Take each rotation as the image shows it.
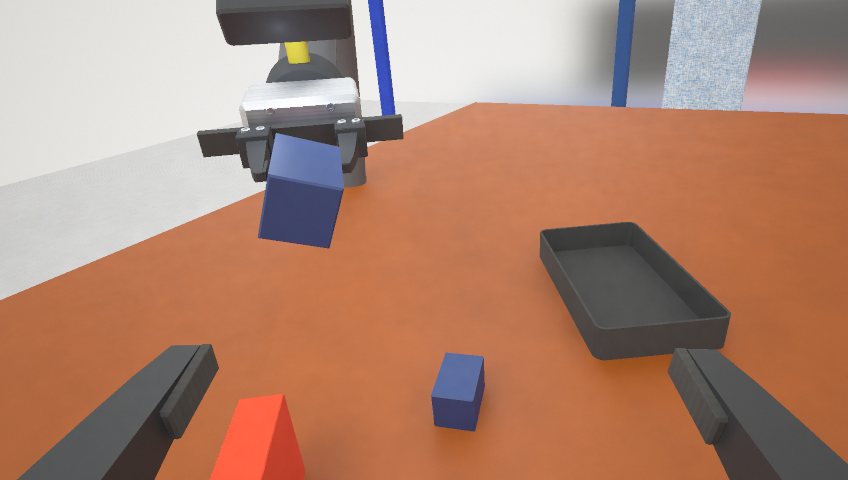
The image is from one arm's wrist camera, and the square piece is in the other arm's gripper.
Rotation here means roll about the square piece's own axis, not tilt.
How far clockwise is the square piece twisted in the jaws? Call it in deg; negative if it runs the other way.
19
